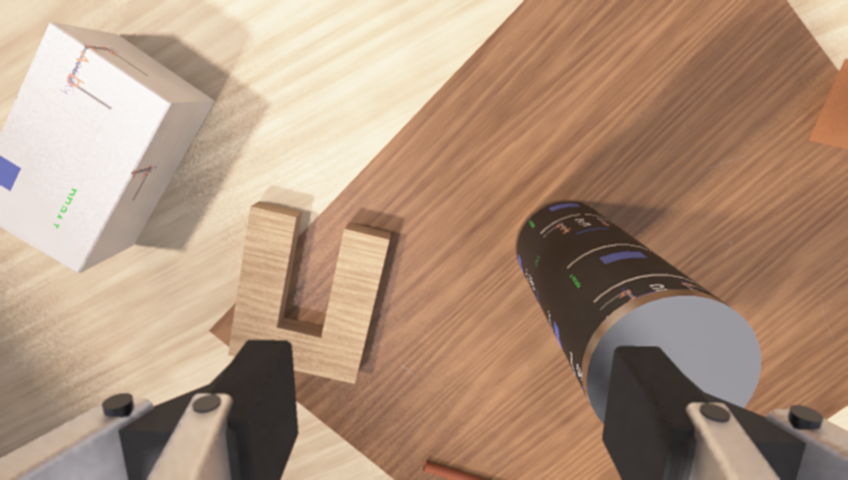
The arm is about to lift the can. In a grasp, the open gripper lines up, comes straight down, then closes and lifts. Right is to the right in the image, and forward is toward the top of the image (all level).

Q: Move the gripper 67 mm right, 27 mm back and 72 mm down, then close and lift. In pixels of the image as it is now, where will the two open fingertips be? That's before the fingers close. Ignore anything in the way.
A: (525, 343) and (710, 346)

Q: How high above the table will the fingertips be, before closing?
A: 100 mm

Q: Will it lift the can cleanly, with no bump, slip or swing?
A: Yes
